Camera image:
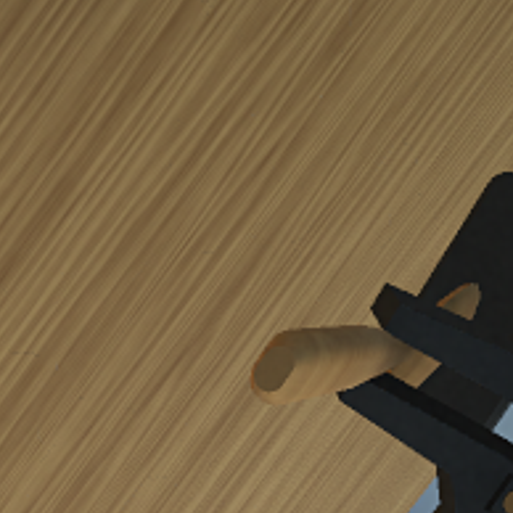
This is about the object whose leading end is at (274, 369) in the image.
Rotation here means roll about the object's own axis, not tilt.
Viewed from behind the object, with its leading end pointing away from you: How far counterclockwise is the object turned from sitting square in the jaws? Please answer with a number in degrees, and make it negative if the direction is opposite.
4
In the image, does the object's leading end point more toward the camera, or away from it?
toward
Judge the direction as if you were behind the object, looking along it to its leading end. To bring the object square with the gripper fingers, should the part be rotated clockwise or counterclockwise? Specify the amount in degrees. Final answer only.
clockwise, 4°
